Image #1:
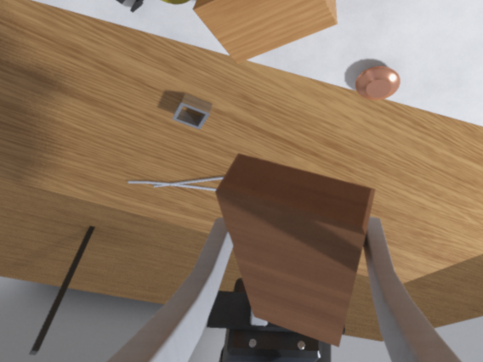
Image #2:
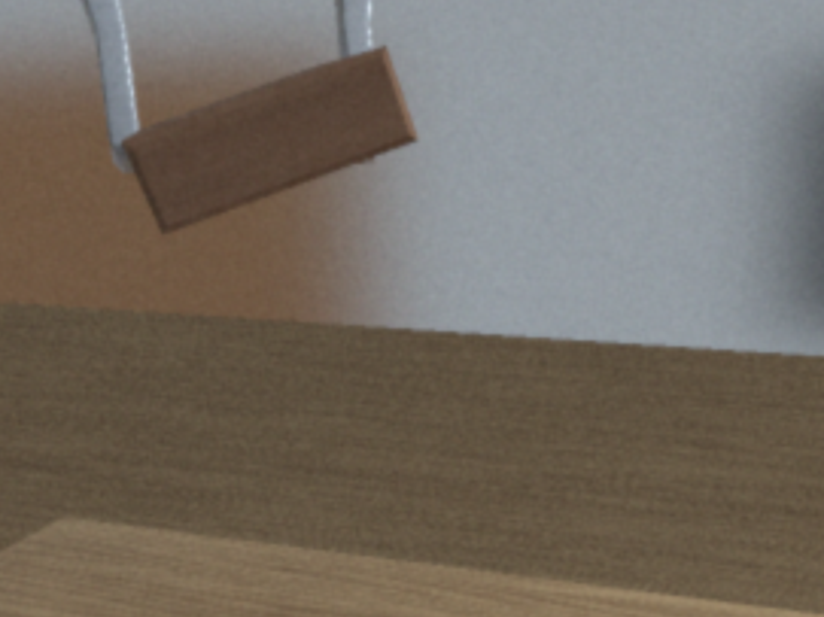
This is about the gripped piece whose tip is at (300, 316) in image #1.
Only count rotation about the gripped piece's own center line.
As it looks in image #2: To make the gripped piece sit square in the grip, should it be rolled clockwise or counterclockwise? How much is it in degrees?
17 degrees clockwise

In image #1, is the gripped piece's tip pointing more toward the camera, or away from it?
away
